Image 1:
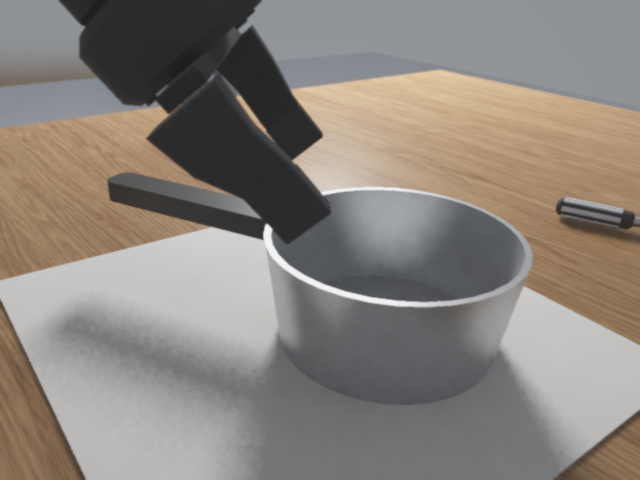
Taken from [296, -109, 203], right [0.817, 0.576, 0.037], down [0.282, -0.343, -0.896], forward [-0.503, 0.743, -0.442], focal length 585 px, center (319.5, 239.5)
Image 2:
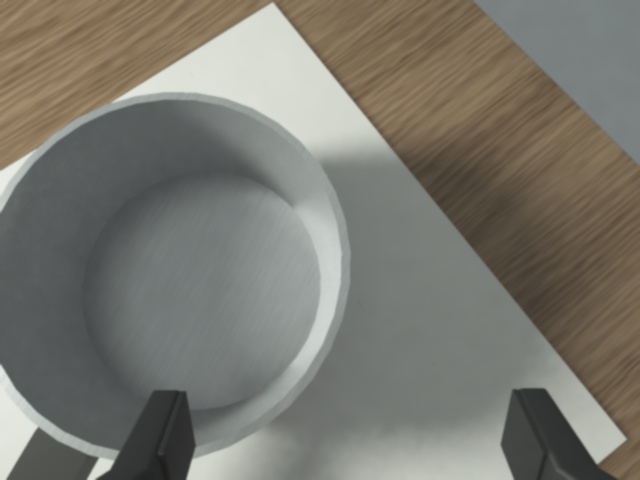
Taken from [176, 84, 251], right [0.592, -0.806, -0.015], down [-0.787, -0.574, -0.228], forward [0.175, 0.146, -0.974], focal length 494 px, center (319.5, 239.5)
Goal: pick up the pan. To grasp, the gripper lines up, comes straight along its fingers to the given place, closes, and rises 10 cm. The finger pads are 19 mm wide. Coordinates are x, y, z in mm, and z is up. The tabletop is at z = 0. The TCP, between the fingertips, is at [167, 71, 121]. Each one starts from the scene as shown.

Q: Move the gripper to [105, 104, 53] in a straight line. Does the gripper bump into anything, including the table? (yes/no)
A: yes

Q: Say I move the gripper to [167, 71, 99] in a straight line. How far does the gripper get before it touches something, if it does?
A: All the way

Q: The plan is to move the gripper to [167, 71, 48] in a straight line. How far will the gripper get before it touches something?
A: About 56 mm
